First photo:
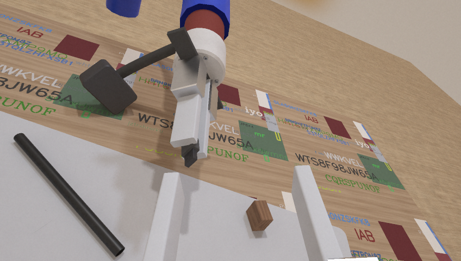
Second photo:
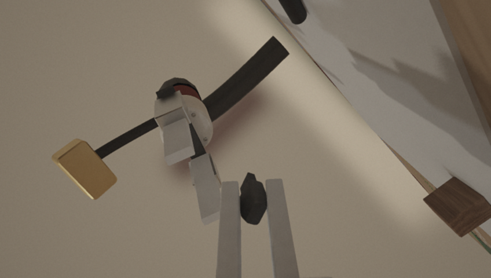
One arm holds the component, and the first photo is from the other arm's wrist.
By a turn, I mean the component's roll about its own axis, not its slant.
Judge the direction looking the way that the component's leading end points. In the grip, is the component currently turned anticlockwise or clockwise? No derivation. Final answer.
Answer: Clockwise
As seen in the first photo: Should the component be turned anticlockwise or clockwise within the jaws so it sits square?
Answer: Clockwise
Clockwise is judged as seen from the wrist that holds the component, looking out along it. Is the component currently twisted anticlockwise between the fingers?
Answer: No
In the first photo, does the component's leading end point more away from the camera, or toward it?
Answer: Toward
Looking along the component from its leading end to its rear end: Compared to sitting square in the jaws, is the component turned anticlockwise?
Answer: Yes
